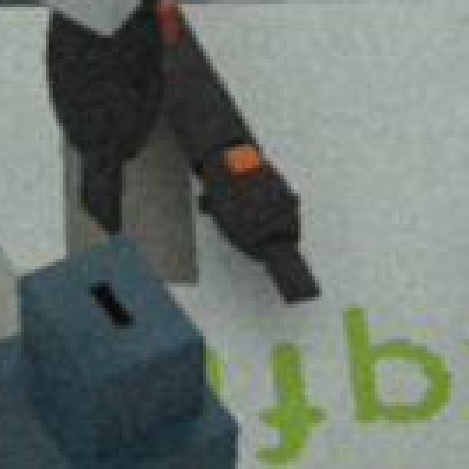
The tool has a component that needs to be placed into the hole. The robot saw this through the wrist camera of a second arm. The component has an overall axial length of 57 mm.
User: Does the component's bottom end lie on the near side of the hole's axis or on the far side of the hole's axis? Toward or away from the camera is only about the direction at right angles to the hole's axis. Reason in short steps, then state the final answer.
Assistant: Tip at [100, 219], hole at [111, 305]
Gap along the axis ≈ 5.4 mm
Pushed straight in, it lands at [100, 269]
Its miss has a component of 36.0 px to the far side
Scale that way ≈ 10.04 px/mm
Offset = 36.0 / 10.04 = 3.6 mm
So: far side

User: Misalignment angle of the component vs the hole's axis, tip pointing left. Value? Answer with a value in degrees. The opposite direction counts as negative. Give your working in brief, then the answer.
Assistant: Tip at [100, 219]
10 mm back along its center line: [103, 118]
If it were straight, that would be at [99, 120]
The difference has a component of 3.9 px right
At about 14.32 px/mm, that's 3.9 / 14.32 = 0.3 mm
Its back end leans asin(0.3 / 10) = 2° that way, so its tip points left
So: +2
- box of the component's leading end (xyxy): [79, 200, 121, 238]
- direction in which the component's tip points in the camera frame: [-0.04, 0.62, 0.78]
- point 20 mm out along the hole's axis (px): [111, 108]
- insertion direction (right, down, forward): [-0.01, 0.61, 0.79]
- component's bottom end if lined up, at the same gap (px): [111, 255]
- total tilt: 2°
